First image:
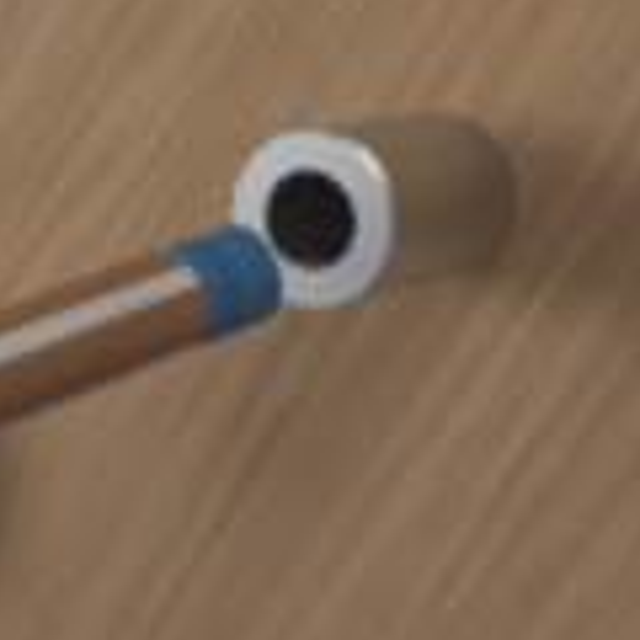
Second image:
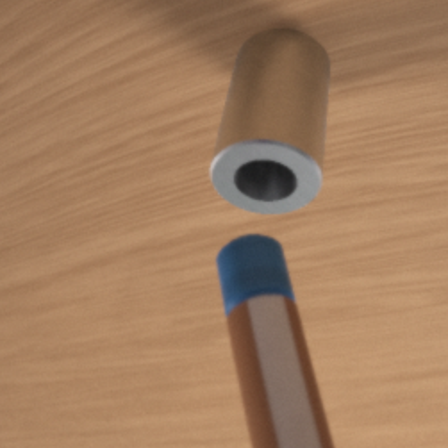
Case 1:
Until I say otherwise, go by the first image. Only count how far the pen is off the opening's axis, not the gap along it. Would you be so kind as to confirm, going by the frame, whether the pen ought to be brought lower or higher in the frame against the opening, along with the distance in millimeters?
Higher, 3.0 mm
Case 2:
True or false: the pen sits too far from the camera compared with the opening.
False
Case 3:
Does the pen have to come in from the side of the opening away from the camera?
No
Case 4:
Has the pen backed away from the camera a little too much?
No
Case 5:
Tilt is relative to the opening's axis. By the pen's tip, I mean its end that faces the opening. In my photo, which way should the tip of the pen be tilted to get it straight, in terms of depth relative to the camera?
Away from the camera
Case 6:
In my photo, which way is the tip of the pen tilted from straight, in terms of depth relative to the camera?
Toward the camera
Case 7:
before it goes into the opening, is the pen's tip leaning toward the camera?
yes
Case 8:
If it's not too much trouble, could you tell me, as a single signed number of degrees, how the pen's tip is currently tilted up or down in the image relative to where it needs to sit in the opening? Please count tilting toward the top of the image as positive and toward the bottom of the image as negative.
+6°
